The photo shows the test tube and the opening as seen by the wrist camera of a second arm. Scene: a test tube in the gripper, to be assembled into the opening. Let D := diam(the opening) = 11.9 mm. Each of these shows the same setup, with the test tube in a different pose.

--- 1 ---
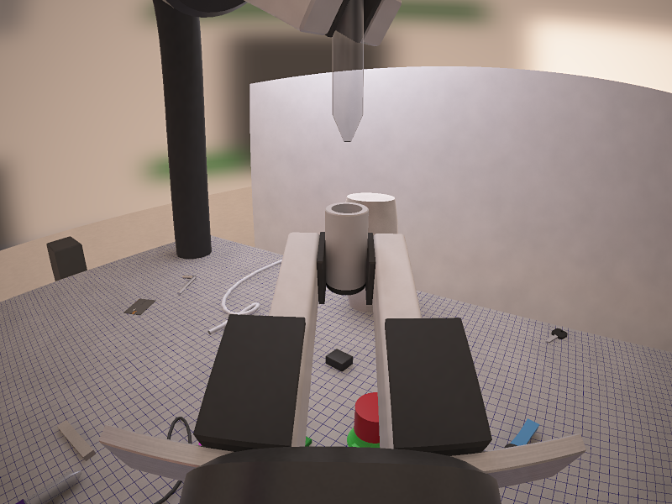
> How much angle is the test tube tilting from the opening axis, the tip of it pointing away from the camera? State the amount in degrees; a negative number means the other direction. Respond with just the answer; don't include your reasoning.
0
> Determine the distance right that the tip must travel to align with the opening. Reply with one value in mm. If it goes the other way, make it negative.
0.0
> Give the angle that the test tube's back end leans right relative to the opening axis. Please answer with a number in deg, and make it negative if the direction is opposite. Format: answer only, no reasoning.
0
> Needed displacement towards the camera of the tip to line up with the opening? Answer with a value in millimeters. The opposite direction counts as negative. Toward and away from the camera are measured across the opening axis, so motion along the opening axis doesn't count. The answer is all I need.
0.0

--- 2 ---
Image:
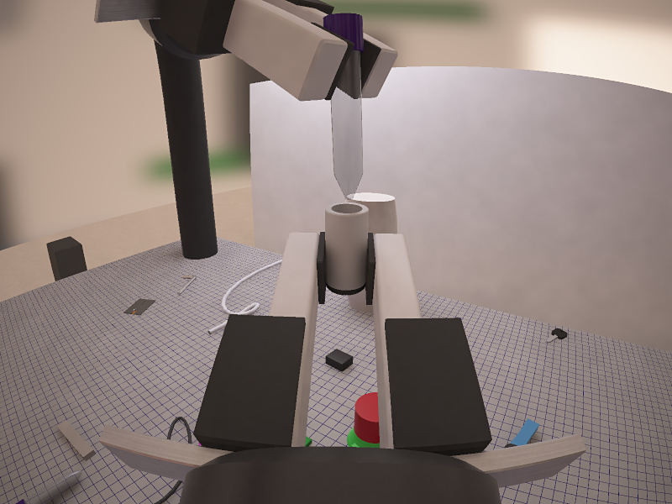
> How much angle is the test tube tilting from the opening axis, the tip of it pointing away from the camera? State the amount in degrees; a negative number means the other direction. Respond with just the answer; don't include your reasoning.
0
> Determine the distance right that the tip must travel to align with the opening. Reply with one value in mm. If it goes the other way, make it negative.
-0.9
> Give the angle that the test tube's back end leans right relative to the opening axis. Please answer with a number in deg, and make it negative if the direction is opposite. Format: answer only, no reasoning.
-2
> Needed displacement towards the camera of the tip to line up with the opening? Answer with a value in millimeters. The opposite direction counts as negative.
1.1

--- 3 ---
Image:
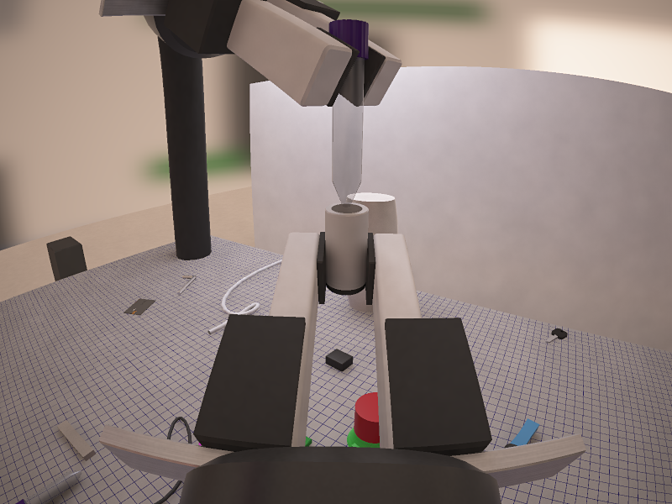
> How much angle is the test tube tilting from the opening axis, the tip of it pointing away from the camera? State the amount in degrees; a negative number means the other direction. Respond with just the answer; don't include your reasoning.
0
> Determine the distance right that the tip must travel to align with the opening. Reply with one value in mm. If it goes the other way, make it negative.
0.2
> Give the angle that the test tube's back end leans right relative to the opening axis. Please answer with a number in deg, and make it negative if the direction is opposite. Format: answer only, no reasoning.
0
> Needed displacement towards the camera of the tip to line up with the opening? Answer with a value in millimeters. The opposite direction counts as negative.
-0.3

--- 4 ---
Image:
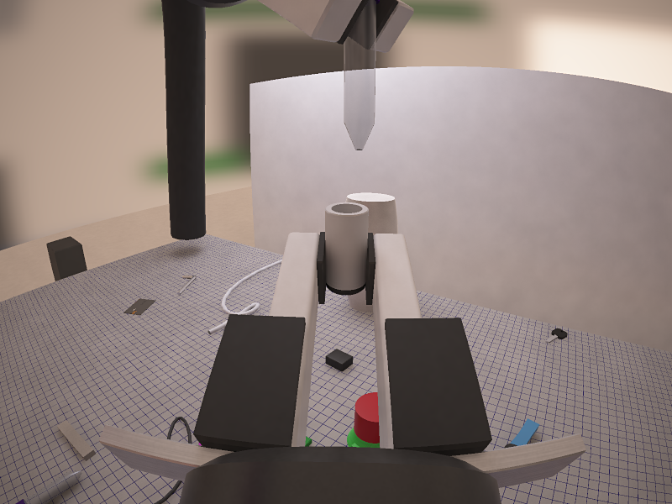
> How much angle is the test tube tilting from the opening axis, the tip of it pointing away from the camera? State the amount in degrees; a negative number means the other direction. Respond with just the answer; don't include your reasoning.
0
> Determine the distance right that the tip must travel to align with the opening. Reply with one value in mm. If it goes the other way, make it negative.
-4.2
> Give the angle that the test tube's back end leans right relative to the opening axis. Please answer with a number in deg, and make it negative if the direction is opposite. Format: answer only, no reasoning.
0

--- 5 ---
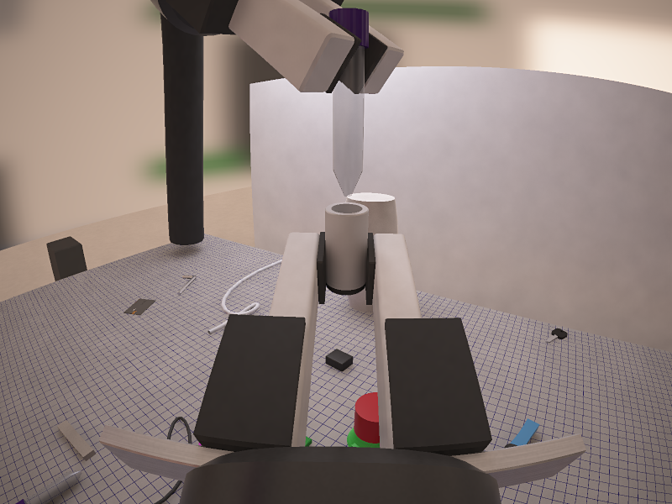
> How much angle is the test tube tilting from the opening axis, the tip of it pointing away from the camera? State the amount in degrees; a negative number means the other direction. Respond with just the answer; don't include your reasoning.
0
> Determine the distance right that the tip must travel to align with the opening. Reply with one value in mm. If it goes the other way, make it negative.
-0.3
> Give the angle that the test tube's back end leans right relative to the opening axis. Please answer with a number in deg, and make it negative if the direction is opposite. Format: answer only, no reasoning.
0
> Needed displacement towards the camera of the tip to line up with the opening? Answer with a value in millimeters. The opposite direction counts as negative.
-0.2

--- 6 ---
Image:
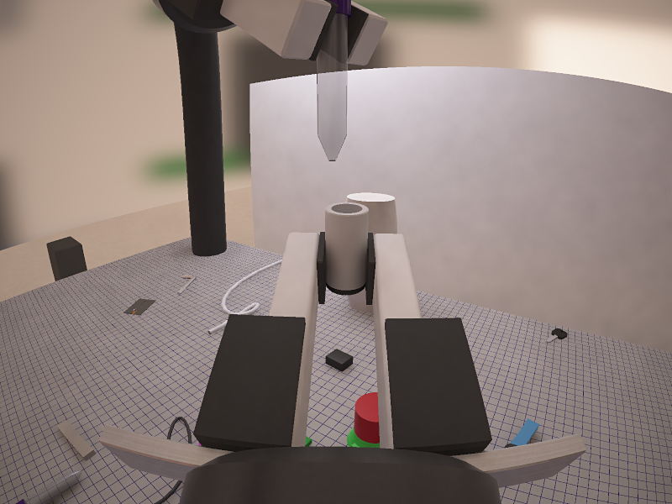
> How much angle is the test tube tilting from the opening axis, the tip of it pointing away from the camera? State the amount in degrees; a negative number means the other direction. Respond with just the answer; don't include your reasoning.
0
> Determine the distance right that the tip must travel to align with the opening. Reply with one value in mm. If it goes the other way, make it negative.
5.6
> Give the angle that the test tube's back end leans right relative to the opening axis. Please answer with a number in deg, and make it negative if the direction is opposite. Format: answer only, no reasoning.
0
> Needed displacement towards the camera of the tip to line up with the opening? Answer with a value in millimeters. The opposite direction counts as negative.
4.2

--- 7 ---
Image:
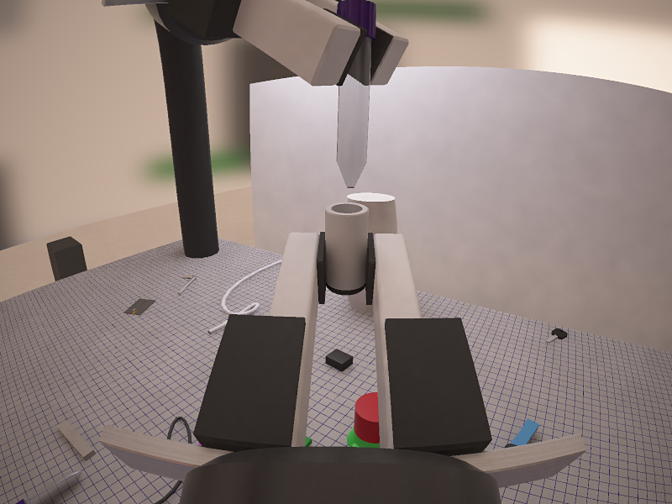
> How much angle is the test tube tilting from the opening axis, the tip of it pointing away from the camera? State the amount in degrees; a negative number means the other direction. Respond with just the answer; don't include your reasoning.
-2
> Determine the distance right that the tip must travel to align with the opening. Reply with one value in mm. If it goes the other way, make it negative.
-1.3
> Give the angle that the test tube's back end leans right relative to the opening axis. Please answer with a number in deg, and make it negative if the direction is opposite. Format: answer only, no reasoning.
2
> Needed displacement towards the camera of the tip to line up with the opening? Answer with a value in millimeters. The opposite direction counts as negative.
-1.2

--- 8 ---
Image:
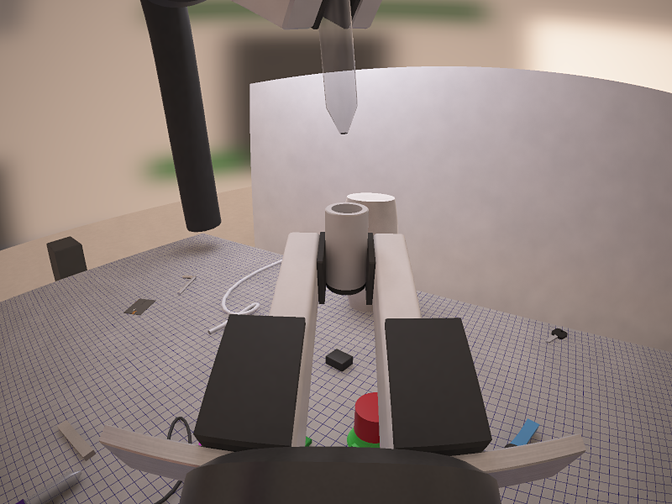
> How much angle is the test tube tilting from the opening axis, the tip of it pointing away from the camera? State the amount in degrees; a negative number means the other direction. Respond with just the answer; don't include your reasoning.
8
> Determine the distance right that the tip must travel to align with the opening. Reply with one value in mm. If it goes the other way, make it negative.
1.3
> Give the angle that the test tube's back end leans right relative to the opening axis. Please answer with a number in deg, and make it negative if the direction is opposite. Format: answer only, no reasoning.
-4
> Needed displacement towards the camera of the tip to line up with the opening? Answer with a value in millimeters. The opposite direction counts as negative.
-1.8
